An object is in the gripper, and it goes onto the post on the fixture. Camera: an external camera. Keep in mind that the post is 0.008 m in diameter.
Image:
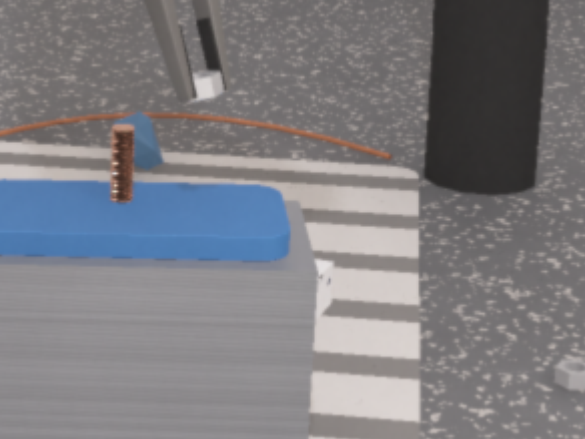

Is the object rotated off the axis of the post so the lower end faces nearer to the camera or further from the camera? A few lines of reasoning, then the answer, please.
If it were straight, the object would be seen about 74° from end-on
It's seen about 80° from end-on
Its tail end leans 80 - 74 = 6° further from the camera, so its lower end points nearer to the camera
=> nearer
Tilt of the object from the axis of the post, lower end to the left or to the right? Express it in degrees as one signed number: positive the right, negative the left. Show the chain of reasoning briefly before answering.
Lower end at [201, 96]
10 mm back along its center line: [195, 66]
If it were straight, that would be at [202, 66]
The difference has a component of 6.8 px to the left
At about 3.14 px/mm, that's 6.8 / 3.14 = 2.2 mm
Its tail end leans asin(2.2 / 10) = 13° that way, so its lower end points to the right
=> 13
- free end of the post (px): [123, 126]
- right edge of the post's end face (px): [134, 127]
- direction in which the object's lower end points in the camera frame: [0.20, 0.96, 0.21]
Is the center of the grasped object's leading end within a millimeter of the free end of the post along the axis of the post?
no
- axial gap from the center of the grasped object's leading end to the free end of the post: 17.3 mm
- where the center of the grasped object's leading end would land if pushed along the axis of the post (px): [199, 148]
